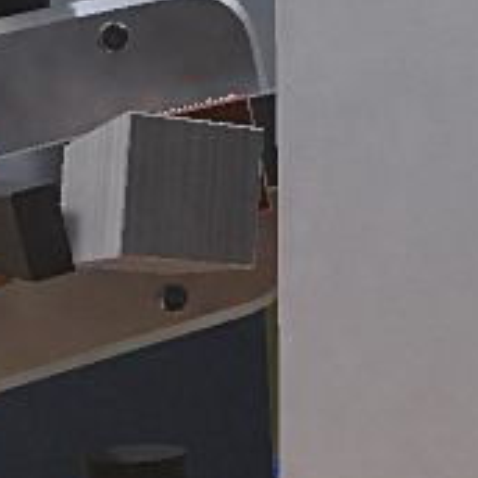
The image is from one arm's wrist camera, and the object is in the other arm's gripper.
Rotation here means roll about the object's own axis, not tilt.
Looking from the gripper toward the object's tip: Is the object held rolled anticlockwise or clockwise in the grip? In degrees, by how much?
Anticlockwise, 20 deg
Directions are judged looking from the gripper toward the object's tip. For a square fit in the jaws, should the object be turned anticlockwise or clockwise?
Clockwise
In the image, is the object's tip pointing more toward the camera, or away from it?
Toward
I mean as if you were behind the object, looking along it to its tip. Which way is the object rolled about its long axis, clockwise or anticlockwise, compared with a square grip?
Anticlockwise
